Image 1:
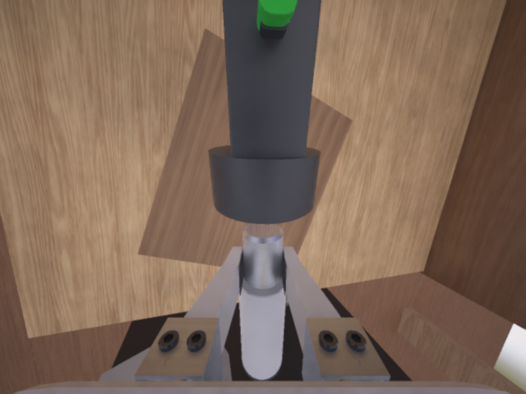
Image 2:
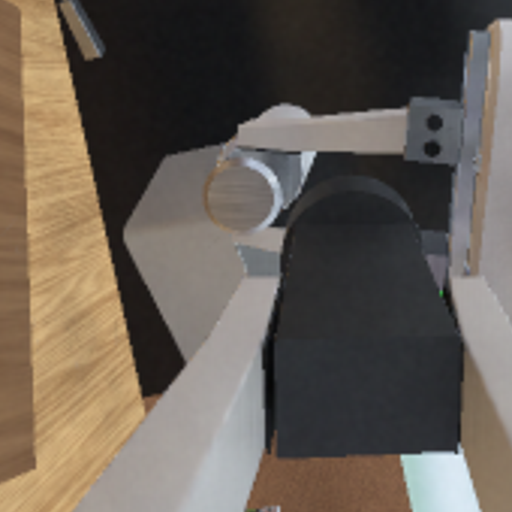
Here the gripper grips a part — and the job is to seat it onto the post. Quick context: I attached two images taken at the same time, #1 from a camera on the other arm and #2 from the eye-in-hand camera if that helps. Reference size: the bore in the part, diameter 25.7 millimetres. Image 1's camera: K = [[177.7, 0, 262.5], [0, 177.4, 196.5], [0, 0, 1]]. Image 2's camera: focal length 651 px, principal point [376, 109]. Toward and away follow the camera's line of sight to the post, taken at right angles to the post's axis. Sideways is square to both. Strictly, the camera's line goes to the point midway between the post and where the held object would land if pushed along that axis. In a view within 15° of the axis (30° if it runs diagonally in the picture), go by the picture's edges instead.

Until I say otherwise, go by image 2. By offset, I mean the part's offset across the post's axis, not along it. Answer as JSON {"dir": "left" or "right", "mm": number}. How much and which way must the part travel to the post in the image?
{"dir": "left", "mm": 32.1}

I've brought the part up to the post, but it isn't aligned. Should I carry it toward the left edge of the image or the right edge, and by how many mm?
The left edge, 32.1 mm

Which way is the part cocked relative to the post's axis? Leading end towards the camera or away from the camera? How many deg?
1° away

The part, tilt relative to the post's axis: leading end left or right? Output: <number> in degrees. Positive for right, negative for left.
-3

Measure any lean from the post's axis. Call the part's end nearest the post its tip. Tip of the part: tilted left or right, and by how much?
Left by 3°
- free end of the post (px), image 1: [262, 228]
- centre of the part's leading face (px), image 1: [263, 199]
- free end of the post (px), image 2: [240, 198]
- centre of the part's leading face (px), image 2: [351, 239]
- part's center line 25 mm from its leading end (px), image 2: [355, 276]
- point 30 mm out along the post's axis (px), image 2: [217, 228]
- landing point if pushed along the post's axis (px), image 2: [353, 207]
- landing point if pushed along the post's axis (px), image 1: [263, 270]

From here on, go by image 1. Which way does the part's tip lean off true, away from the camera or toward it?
Away

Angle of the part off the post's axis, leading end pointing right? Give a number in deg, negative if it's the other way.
0
